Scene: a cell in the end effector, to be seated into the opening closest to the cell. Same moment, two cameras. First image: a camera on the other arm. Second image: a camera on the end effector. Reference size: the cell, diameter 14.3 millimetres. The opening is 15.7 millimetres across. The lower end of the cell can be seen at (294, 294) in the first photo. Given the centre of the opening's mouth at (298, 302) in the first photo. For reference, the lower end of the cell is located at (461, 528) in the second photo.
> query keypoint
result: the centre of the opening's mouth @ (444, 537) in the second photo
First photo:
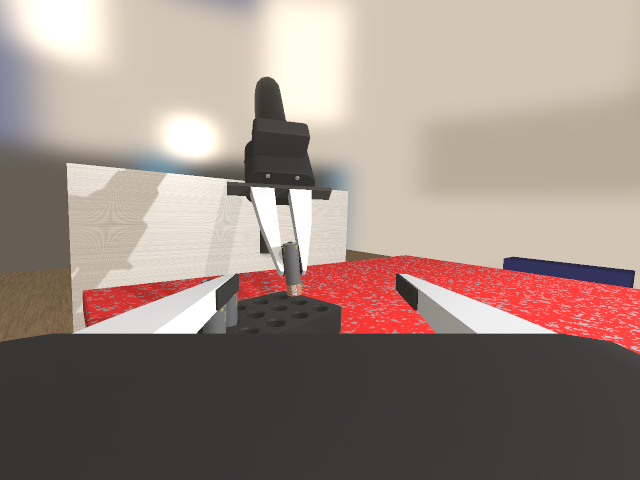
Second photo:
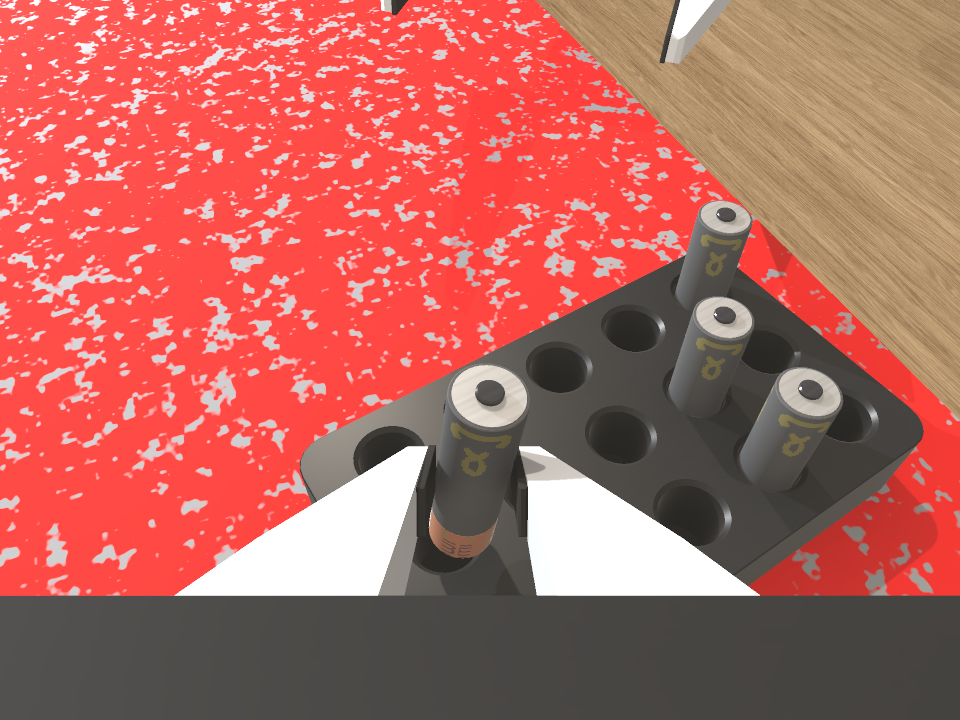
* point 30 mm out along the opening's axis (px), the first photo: (299, 271)
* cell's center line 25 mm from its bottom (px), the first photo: (292, 269)
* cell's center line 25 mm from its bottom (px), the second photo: (473, 470)
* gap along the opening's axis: 7.5 mm
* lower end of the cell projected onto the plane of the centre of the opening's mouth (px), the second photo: (461, 543)
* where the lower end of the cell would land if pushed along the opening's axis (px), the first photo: (294, 302)
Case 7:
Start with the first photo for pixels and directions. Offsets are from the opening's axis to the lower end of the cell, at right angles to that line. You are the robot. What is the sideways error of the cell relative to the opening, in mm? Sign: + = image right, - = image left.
-4.1 mm
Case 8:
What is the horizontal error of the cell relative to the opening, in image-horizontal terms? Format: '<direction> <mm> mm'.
left 4.1 mm
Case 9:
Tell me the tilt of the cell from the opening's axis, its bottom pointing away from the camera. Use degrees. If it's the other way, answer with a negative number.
+1
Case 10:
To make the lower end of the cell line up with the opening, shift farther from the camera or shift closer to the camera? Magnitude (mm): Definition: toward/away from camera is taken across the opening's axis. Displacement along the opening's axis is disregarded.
0.5 mm closer
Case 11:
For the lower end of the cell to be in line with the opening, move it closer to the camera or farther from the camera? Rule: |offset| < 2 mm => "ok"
ok
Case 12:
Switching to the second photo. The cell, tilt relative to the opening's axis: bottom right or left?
left
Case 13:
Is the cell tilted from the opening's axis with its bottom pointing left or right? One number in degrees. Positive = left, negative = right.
+7
